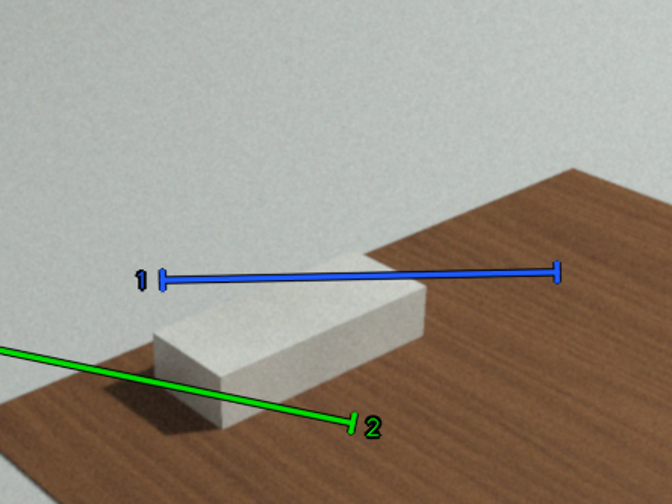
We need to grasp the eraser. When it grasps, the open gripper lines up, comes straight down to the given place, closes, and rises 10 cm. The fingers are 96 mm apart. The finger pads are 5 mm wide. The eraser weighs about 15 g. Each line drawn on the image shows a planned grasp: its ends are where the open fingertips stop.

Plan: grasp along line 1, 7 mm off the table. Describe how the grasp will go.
It slips out as the fingers close.
